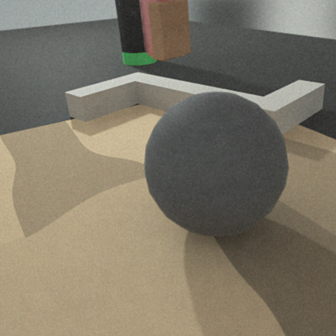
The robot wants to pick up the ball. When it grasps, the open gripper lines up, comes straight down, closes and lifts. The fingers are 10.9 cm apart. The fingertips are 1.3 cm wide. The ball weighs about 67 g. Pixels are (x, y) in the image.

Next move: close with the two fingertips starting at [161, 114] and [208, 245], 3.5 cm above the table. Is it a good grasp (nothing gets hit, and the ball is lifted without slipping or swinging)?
Yes.
